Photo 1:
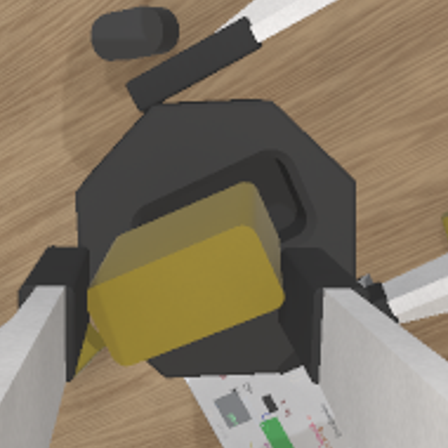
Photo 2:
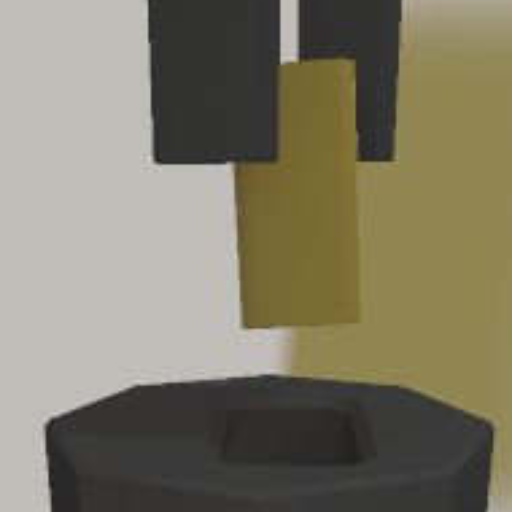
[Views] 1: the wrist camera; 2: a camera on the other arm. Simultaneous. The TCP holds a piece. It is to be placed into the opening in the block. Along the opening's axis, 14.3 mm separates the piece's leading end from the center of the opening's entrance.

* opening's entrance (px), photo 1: (223, 225)
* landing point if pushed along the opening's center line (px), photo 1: (192, 233)
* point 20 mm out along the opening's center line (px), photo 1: (231, 239)

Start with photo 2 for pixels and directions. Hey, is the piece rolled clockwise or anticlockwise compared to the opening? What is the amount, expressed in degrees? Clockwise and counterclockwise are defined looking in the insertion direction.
0.2° anticlockwise
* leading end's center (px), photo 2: (299, 326)

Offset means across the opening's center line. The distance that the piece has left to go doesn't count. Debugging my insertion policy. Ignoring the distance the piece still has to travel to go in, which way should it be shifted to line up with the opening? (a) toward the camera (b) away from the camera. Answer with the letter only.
a

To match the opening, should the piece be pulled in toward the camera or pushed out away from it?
Pulled in
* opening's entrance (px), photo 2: (289, 425)
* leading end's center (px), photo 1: (195, 243)
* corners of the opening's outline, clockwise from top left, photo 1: (132, 219), (280, 151), (314, 230), (168, 296)

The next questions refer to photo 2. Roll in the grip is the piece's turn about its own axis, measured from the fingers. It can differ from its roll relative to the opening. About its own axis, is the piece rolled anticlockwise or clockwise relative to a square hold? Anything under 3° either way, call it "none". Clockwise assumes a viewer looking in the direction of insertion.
anticlockwise
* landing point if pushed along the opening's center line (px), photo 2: (298, 413)

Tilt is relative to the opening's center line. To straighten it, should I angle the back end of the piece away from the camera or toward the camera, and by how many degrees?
Toward the camera, 9.3 degrees

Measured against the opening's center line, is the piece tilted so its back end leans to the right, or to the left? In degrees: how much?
3.4° left

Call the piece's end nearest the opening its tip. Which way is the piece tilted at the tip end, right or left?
Right
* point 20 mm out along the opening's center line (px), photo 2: (291, 296)
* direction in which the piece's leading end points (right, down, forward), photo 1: [0.12, -0.31, 0.94]
